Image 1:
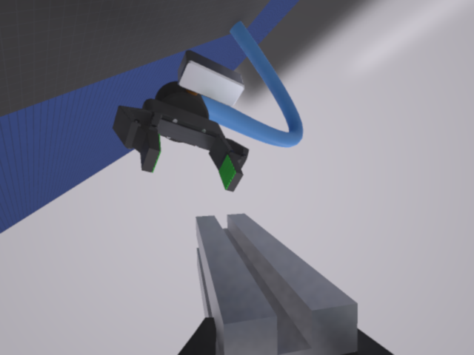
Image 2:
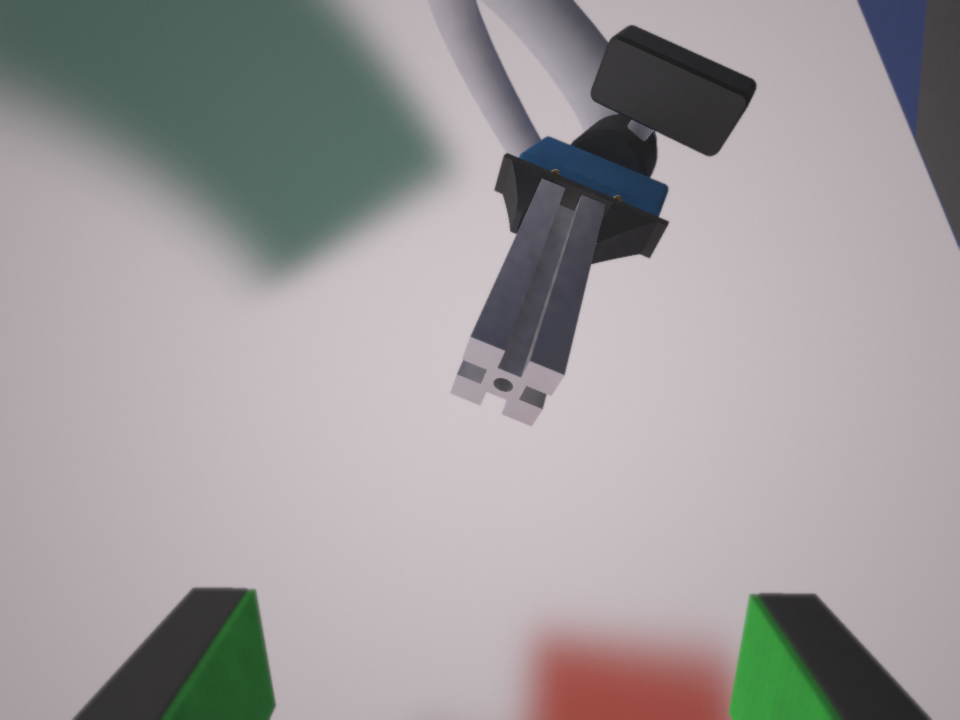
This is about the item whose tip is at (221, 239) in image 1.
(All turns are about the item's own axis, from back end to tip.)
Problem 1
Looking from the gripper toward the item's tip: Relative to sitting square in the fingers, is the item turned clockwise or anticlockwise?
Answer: Anticlockwise
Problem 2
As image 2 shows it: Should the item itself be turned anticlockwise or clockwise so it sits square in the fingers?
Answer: Anticlockwise
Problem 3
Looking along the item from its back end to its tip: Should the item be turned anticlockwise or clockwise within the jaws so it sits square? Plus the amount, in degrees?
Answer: Clockwise, 3.9 deg
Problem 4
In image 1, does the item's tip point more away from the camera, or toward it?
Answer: Away
